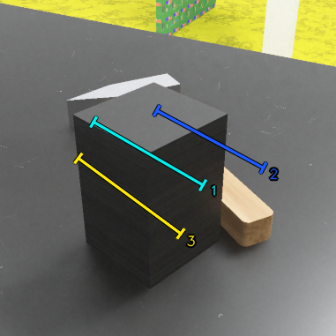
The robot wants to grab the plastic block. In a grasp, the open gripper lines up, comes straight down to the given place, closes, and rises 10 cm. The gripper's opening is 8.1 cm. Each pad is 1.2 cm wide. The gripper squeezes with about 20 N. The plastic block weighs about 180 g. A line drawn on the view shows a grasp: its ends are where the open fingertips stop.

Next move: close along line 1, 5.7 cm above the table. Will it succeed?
Yes
